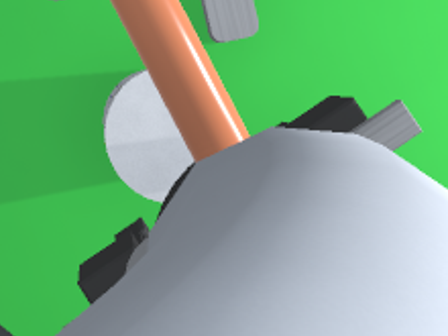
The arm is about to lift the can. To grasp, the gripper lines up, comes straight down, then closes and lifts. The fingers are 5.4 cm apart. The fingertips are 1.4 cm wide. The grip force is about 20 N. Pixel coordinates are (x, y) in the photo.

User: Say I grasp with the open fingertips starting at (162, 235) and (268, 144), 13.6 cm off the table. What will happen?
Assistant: The fingers miss it, and close on air.
